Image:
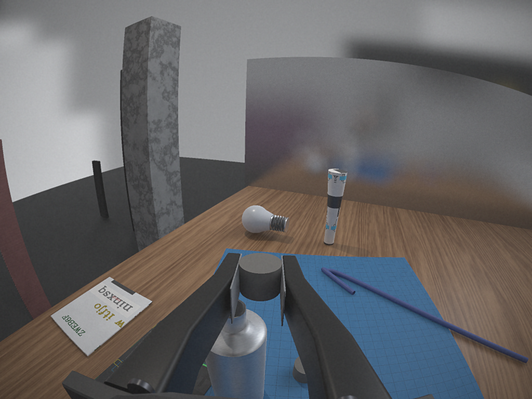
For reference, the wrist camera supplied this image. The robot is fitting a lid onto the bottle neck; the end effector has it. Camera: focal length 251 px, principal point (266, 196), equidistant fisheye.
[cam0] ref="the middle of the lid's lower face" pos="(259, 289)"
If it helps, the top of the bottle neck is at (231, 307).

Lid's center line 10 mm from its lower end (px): (260, 272)
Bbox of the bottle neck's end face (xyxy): [216, 297, 246, 317]
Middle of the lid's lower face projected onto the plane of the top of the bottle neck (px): (259, 303)
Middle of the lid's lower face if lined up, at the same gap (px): (230, 293)
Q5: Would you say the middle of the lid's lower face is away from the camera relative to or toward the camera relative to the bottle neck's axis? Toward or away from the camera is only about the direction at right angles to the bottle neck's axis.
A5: Away
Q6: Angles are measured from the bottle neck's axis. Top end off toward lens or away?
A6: away
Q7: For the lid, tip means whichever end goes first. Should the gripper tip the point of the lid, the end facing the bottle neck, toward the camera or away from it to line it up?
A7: Away from it
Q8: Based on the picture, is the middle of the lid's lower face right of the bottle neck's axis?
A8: Yes
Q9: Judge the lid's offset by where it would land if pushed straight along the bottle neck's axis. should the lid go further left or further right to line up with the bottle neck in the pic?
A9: further left
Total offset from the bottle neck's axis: 15.1 mm
